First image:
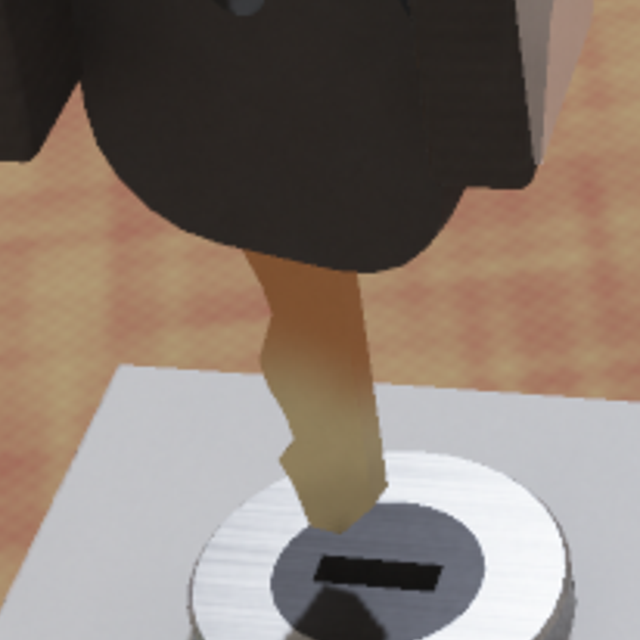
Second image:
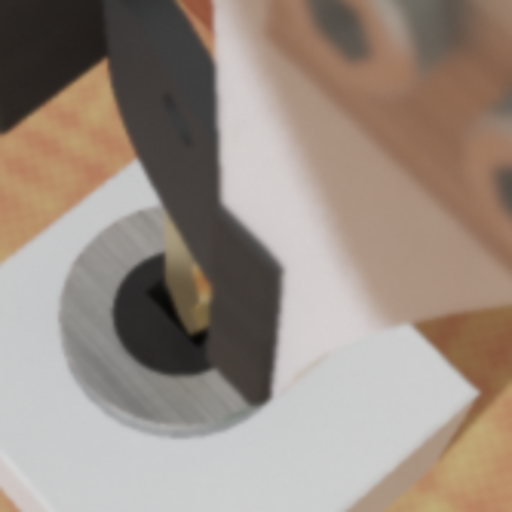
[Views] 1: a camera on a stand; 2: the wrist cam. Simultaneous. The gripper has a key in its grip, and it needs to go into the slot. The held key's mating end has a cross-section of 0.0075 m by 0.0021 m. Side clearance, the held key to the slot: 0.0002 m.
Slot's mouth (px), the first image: (377, 574)
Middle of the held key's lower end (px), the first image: (332, 519)
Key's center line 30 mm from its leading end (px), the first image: (270, 123)
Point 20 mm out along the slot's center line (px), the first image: (340, 320)
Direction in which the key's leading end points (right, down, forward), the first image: [0.11, 0.84, 0.53]
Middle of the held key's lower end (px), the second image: (194, 320)
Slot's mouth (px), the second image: (180, 312)
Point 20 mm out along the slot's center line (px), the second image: (179, 227)
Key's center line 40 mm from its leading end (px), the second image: (197, 113)
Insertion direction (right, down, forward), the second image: [0.00, 0.32, 0.95]
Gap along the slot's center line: 3.7 mm
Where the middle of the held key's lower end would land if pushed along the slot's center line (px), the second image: (194, 334)
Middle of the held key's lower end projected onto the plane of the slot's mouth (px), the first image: (340, 564)

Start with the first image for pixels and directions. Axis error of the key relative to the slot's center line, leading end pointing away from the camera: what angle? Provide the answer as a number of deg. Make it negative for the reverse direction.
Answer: 0.0

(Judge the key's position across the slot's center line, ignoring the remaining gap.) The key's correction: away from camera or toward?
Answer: Toward the camera.

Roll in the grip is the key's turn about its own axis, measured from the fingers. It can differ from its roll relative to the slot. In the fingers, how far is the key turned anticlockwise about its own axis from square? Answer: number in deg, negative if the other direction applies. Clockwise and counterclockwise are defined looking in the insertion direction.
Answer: -13.4

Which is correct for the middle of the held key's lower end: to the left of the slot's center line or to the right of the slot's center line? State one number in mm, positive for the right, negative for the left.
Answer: -2.2

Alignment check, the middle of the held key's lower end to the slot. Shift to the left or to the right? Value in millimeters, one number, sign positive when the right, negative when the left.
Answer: 2.2

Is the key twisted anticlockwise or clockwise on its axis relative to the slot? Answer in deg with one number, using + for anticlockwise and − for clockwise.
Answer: -13.4

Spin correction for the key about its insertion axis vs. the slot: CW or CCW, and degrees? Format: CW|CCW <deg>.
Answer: CCW 13.4

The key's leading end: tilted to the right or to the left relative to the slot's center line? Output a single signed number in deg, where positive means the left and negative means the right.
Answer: 0.0

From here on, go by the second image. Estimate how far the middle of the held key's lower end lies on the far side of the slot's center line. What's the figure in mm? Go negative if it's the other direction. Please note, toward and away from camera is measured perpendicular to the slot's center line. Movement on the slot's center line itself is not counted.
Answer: -2.3
